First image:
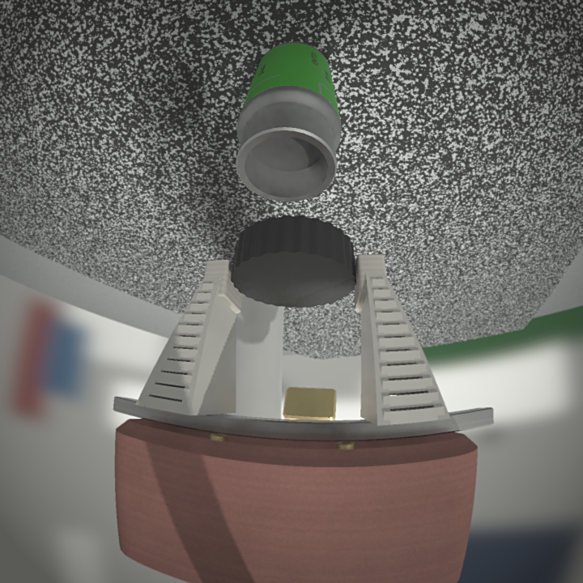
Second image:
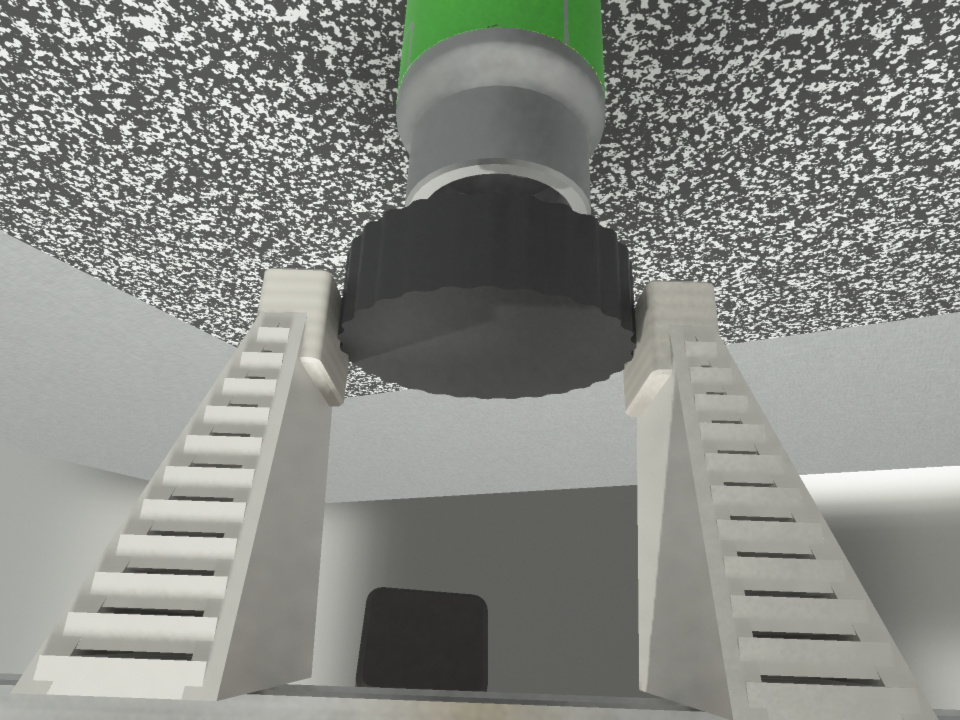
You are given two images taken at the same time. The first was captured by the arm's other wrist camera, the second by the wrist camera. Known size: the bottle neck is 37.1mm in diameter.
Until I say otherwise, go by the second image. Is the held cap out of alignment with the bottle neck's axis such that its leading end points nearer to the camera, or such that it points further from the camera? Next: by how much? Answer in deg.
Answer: Nearer, 1°
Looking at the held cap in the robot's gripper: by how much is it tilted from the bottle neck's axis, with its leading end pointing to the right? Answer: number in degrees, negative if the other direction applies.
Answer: 0
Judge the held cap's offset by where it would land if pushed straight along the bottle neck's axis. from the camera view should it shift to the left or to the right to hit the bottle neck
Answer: to the right
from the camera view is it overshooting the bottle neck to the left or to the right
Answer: to the left
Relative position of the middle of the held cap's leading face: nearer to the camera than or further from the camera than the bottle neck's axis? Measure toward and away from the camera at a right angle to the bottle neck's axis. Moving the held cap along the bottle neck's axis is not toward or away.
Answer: Nearer
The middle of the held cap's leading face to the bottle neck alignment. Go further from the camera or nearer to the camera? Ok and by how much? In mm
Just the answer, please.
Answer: Further, 20 mm
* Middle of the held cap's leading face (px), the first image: (294, 253)
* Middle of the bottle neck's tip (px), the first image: (286, 170)
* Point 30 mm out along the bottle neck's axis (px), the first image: (281, 236)
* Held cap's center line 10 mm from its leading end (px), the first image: (293, 276)
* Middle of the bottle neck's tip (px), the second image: (497, 222)
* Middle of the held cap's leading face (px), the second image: (488, 275)
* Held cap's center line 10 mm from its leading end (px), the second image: (487, 333)
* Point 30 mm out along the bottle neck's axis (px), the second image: (493, 361)
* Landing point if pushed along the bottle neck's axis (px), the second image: (492, 154)
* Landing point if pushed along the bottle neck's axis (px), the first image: (296, 205)
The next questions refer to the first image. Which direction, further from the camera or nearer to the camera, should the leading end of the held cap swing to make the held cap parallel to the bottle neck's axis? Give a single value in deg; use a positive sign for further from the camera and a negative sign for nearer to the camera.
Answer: -1
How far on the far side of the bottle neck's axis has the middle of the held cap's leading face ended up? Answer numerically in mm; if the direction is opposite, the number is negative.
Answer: 20
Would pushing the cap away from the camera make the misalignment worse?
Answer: Yes
